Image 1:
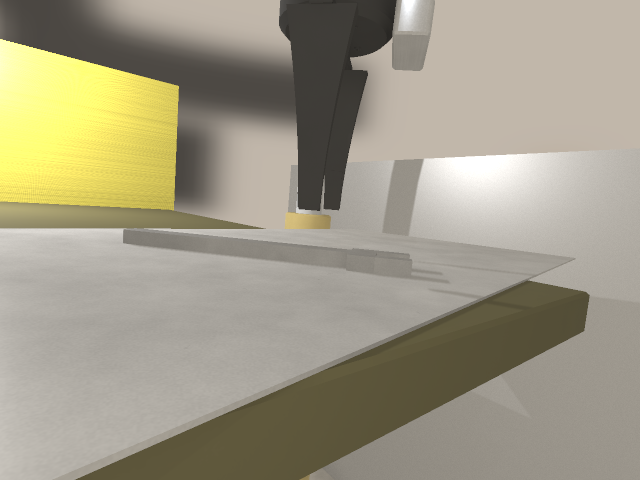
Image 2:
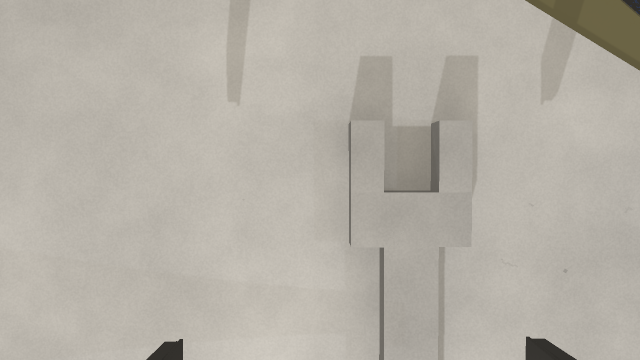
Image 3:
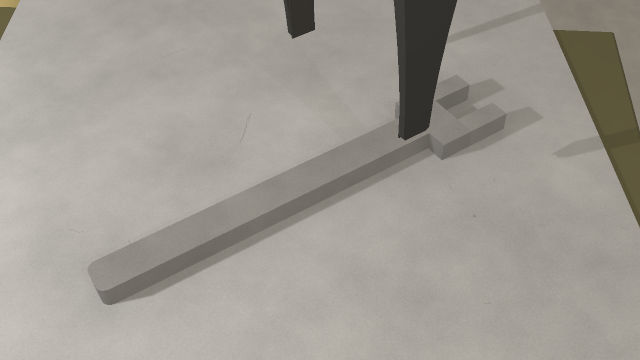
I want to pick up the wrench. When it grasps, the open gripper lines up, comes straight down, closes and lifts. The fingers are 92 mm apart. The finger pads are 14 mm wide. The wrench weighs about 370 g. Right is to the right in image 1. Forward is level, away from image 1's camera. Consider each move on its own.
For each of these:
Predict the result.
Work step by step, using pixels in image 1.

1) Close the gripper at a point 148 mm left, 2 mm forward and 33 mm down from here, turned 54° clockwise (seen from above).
Open fingertips: (55, 235) and (190, 239)
Their height above the table: 4 mm
Way in: clear.
The fingers overlap it by 7 mm from their tips.
They meet a corner or a slope.
That's too steep for friction to hold.
Answer: It slips out as the fingers close.

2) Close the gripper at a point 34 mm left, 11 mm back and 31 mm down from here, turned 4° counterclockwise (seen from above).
Open fingertips: (254, 257) and (285, 242)
Their height above the table: 6 mm
Way in: clear.
The fingers overlap it by 5 mm from their tips.
Width at the pads: 18 mm
Once gripped, the pads press on it head-on.
Weight: about 370 g
Center of mass: (272, 250), 1 mm horizontally from the middle of where it's gripped
The pads can hold that.
Answer: It's held firmly, and lifts cleanly.

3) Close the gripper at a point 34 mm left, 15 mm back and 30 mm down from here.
Open fingertips: (248, 256) and (288, 242)
Their height above the table: 7 mm
Way in: clear.
The fingers overlap it by 4 mm from their tips.
Width at the pads: 17 mm
Once gripped, the pads press on it head-on.
Weight: about 370 g
Center of mass: (272, 250), 0 mm horizontally from the middle of where it's gripped
The pads can hold that.
Answer: It's held firmly, and lifts cleanly.
